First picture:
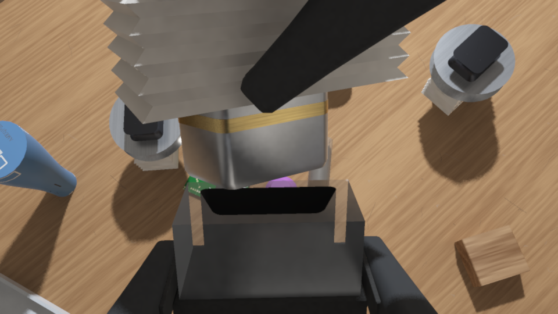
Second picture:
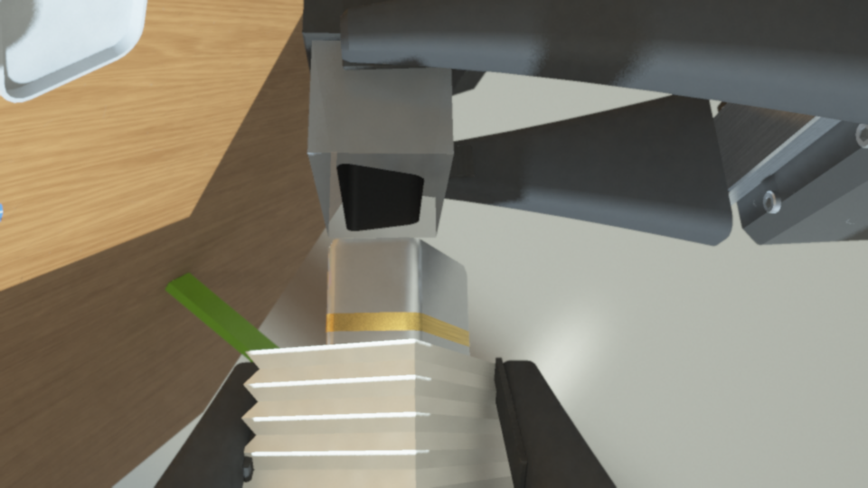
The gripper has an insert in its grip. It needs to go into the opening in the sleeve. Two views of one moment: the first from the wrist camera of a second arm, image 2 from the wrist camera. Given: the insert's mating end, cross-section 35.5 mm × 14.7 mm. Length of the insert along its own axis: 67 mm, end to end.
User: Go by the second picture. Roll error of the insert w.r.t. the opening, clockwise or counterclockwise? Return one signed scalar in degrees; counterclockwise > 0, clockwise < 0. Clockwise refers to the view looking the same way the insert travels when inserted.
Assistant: 26

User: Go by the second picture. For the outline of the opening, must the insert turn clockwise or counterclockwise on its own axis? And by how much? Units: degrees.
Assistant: clockwise, 26°

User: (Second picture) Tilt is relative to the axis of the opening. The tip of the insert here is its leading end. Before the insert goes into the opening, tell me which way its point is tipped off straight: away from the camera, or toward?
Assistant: Toward
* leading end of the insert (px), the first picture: [266, 167]
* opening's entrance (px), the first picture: [268, 200]
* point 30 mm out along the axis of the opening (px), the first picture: [266, 82]
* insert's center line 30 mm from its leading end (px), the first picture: [259, 36]
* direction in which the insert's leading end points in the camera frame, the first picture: [0.04, 0.93, 0.35]
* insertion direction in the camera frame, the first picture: [0.01, 0.94, 0.35]
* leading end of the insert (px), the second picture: [408, 257]
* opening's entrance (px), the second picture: [381, 201]
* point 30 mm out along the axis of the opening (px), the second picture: [381, 361]
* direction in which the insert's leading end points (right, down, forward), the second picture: [-0.01, -0.96, 0.28]
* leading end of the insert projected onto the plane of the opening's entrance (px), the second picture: [408, 202]
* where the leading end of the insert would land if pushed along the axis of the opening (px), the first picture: [267, 209]
